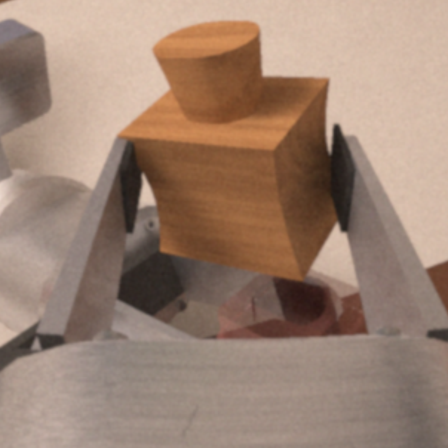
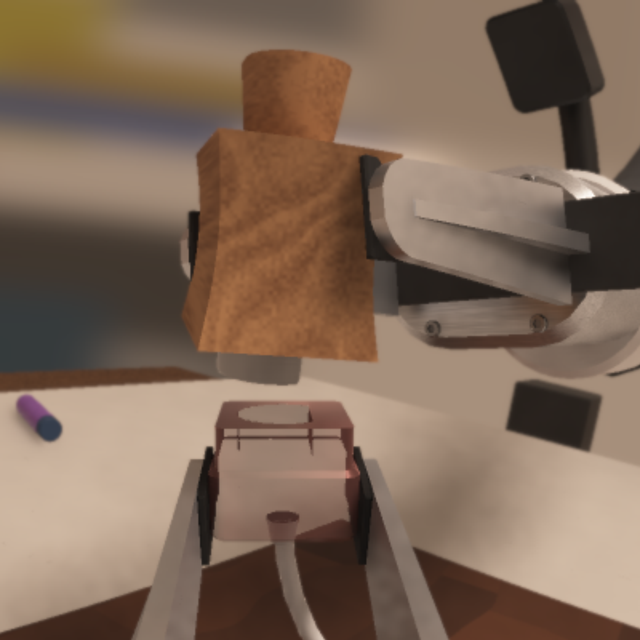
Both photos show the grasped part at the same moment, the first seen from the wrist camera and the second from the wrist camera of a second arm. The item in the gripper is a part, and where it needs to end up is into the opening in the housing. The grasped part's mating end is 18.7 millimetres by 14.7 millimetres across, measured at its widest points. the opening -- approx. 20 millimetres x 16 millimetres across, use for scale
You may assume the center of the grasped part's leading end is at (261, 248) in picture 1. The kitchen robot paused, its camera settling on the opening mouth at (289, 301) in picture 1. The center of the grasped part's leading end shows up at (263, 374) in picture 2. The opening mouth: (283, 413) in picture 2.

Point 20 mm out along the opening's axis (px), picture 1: (284, 242)
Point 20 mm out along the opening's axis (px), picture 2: (283, 321)
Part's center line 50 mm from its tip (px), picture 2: (289, 118)
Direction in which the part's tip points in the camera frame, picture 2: [-0.10, 0.96, 0.25]
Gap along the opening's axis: 10.4 mm
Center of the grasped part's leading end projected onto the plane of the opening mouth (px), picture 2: (263, 425)
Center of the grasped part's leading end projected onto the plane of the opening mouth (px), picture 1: (264, 277)
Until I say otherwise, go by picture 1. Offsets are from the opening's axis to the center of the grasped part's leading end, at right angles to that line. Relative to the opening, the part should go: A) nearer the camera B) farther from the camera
A
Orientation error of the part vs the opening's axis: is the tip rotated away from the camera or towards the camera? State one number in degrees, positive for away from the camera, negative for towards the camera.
2
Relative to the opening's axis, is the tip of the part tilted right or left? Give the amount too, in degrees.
Right, 6°
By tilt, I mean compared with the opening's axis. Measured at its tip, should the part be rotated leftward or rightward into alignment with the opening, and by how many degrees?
Leftward, 6°
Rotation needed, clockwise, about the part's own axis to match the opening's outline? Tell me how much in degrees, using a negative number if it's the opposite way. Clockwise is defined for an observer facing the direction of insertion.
11
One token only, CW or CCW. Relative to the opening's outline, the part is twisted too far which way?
CCW
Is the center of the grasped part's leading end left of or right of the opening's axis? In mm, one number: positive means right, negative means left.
-5.9
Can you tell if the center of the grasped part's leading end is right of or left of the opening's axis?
Left
